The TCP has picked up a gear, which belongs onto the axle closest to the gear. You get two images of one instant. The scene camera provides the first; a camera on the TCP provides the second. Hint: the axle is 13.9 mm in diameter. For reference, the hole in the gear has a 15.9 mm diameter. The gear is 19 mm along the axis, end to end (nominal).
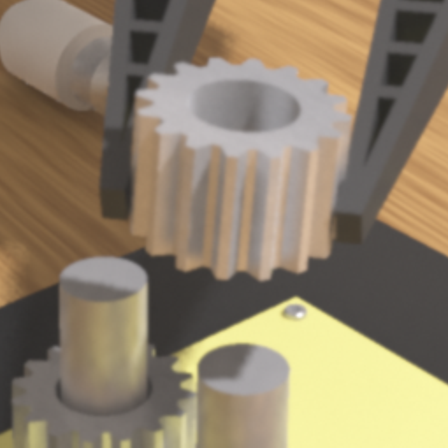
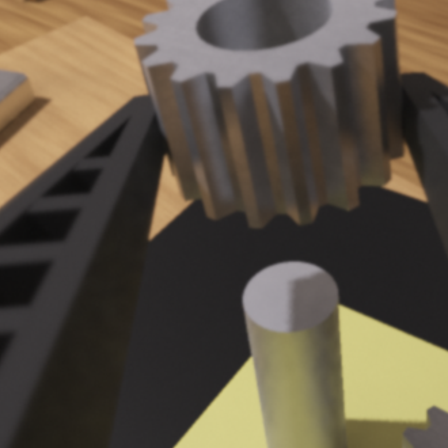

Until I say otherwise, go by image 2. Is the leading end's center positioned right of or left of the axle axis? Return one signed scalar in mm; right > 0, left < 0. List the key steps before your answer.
Leading end at (287, 149), axle at (290, 295)
Gap along the axis ≈ 25.0 mm
Pushed straight on, it lands at (300, 286)
Its miss has a component of 11.4 px right
Scale that way ≈ 6.83 px/mm
Offset = 11.4 / 6.83 = 1.7 mm
=> +1.7

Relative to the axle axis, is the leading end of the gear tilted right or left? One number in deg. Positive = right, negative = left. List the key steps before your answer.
Leading end at (287, 149)
10 mm back along its center line: (275, 83)
If it were straight, that would be at (280, 83)
The difference has a component of 5.1 px left
At about 8.3 px/mm, that's 5.1 / 8.3 = 0.6 mm
Its tail end leans asin(0.6 / 10) = 3° that way, so its leading end points right
=> +3

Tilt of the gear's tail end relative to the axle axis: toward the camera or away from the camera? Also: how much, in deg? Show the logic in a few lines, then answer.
Leading end at (287, 149)
10 mm back along its center line: (275, 83)
If it were straight, that would be at (280, 83)
The difference has a component of 0.7 px away from the camera
At about 4.36 px/mm, that's 0.7 / 4.36 = 0.2 mm
Its tail end leans asin(0.2 / 10) = 1° that way, so its leading end points toward the camera
=> 1° away

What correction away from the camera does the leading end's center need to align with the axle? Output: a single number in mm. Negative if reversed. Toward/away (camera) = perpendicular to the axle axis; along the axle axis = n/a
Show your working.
Image 2: leading end at (287, 149), axle at (290, 295)
Image 1: leading end at (233, 223), axle at (243, 368)
Let g be the gap along the axis, d the offset away from image 2's camera, and s the offset to the right in image 2
s ≈ 1.7 mm
In image 2 it looks 18.4 mm out along the axis: 0.69 g + 0.72 d - 0.01 s = 18.4
In image 1 it looks 20.2 mm out along the axis: 0.84 g - 0.54 d + 0.09 s = 20.2
Solving: g = 24.9 mm, d = 1.7 mm
=> -1.7
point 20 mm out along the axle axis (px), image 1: (246, 249)
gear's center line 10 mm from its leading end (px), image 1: (239, 161)
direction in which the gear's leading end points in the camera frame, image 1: [-0.08, 0.91, 0.40]
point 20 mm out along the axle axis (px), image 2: (278, 189)
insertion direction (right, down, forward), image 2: [0.08, 0.78, 0.62]
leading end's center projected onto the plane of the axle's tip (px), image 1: (230, 373)

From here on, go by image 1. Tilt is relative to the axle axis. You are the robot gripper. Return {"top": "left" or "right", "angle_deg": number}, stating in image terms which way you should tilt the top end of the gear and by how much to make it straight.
{"top": "left", "angle_deg": 3}
